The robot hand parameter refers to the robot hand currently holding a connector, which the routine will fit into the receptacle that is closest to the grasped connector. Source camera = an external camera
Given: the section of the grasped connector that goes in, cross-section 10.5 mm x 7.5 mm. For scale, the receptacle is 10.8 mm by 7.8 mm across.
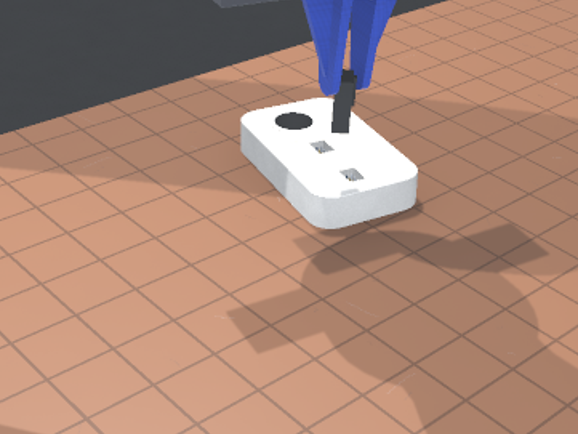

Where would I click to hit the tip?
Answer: x=340, y=127
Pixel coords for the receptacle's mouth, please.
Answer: x=352, y=174
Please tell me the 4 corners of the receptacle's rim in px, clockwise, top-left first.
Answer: x=338, y=171, x=353, y=167, x=365, y=178, x=350, y=182
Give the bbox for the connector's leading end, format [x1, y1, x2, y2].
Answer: [331, 120, 348, 134]
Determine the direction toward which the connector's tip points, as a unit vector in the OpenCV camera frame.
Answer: [-0.12, 0.89, 0.44]
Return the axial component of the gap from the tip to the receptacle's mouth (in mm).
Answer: 26.8 mm
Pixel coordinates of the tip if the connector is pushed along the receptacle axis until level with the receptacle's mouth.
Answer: x=337, y=181
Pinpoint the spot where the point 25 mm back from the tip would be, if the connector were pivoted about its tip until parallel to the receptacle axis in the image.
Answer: x=342, y=75
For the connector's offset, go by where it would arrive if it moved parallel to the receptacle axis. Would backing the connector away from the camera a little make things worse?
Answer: No
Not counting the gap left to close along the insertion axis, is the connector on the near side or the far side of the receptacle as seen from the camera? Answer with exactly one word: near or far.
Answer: near
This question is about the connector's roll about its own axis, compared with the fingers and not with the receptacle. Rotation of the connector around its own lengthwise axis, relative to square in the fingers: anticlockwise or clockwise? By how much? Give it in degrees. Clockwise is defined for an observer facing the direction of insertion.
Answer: Unclear from this view: somewhere between 56° clockwise and 25° clockwise. A closer look or another angle would help.
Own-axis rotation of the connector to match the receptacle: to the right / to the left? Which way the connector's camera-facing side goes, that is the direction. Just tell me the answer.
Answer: Right
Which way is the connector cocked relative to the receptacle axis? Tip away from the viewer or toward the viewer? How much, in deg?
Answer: Away, 3°
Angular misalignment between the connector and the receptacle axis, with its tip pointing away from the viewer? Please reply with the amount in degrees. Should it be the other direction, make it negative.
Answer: 3
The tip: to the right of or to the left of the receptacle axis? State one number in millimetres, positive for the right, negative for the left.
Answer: -6.4
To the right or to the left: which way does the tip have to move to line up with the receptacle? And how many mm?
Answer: Right, 6.4 mm
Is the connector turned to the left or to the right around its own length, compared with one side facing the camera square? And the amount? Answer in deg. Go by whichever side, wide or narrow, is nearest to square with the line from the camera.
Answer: Unclear from this view: probably between 3° left and 28° right. A closer look or another angle would help.
